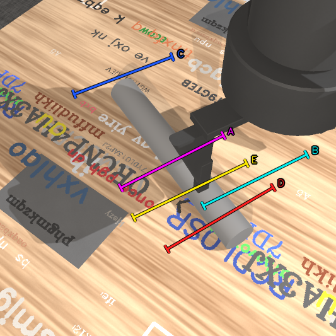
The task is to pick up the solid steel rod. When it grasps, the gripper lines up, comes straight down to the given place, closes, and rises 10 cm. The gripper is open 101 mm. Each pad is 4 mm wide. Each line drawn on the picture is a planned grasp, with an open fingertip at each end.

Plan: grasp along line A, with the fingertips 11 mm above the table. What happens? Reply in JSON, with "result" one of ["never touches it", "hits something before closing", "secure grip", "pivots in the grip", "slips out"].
{"result": "secure grip"}
